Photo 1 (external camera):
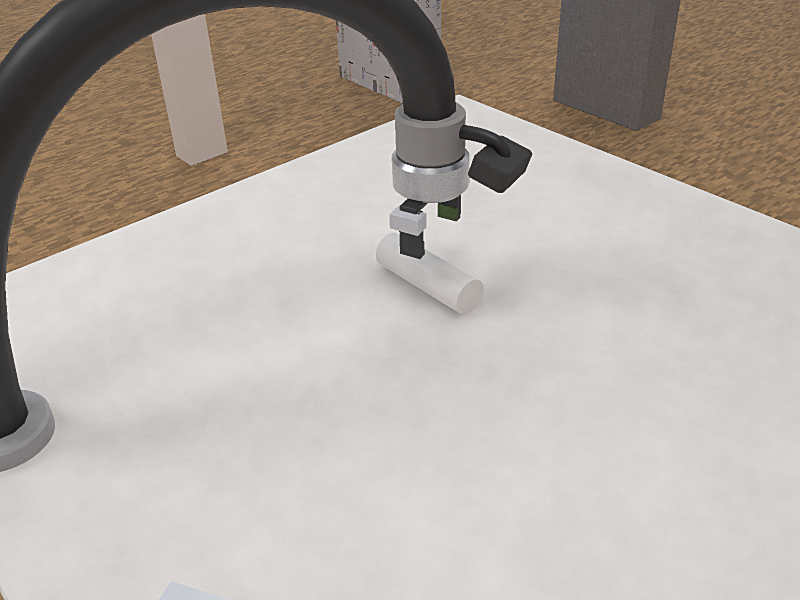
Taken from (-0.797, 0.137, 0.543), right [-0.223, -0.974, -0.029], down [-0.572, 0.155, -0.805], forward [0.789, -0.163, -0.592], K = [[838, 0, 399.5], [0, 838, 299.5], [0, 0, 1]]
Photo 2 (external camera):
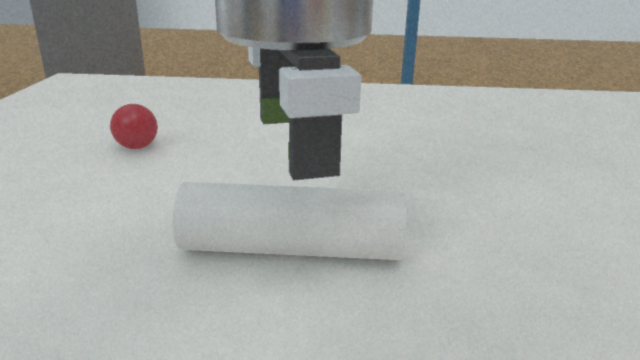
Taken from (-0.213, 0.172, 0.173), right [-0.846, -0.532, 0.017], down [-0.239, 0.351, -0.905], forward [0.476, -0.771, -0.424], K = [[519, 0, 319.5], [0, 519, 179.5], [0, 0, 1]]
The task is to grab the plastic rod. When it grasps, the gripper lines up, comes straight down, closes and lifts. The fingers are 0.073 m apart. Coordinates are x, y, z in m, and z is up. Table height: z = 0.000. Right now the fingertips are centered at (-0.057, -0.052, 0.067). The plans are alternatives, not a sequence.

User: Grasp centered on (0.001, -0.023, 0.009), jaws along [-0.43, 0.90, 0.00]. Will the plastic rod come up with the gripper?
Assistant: Yes.

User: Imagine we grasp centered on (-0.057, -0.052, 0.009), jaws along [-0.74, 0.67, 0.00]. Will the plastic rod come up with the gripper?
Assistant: Yes

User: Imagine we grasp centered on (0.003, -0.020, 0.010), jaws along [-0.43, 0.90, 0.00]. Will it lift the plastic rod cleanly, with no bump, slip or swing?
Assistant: Yes

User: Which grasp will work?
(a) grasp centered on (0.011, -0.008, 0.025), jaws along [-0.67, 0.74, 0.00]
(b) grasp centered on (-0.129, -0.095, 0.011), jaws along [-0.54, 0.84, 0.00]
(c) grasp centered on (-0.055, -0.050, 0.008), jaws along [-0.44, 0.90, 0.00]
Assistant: (c)

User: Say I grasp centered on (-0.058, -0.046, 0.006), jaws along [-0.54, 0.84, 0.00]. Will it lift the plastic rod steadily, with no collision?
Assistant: Yes.

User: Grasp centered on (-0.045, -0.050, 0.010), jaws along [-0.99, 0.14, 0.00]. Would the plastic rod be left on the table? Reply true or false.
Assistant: true

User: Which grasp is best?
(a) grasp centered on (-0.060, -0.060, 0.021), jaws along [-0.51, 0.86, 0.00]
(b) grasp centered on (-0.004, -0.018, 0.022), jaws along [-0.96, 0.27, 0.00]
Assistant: (a)

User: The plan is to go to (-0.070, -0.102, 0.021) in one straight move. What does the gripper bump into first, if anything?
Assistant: The plastic rod

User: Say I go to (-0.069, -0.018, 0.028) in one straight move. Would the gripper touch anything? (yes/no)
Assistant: yes

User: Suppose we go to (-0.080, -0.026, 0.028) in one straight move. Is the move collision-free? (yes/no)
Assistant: no
